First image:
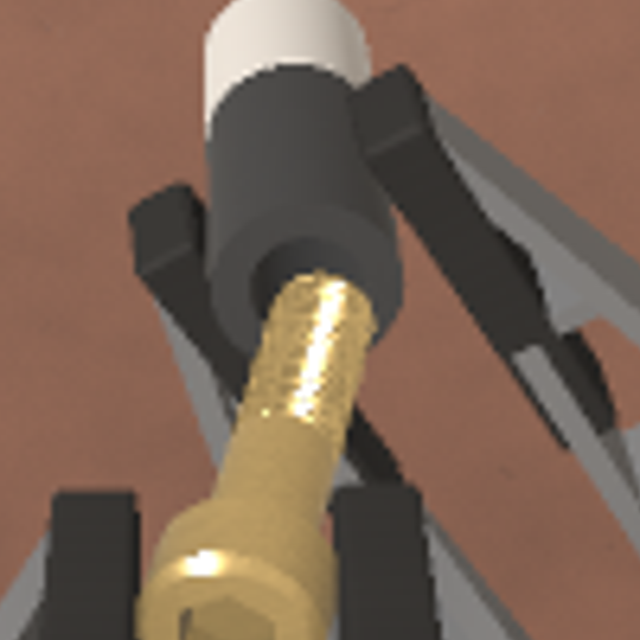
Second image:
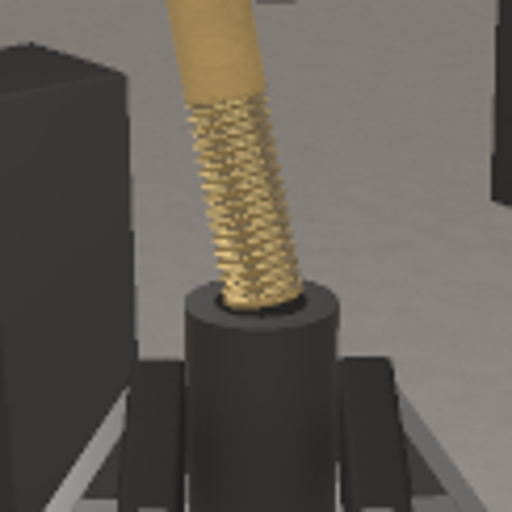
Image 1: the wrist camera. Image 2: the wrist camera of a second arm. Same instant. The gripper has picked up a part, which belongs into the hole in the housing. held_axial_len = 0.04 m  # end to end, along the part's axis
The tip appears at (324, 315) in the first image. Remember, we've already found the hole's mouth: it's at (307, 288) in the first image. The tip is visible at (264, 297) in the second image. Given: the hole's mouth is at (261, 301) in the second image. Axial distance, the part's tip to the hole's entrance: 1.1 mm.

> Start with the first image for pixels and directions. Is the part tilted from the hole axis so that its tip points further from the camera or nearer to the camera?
further
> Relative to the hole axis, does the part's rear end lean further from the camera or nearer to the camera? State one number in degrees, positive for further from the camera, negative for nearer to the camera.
-2
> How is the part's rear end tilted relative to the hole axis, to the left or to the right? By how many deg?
left, 12 deg
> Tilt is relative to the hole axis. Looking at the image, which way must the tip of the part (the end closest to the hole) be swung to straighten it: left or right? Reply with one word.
left
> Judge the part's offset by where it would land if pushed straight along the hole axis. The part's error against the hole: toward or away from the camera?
Away
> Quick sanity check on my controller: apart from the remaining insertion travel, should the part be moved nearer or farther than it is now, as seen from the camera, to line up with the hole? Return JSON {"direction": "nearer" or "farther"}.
{"direction": "nearer"}
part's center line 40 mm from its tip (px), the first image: (228, 637)
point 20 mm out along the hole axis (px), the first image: (321, 436)
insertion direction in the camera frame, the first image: [0.01, -0.55, 0.84]
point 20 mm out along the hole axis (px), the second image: (260, 98)
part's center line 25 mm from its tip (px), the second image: (215, 37)
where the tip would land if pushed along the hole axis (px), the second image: (264, 308)
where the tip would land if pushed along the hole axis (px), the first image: (323, 307)
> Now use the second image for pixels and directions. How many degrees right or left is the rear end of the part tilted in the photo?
10° left.
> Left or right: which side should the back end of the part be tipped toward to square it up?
Right
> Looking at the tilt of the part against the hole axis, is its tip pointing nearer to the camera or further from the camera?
nearer
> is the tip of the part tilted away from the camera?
no
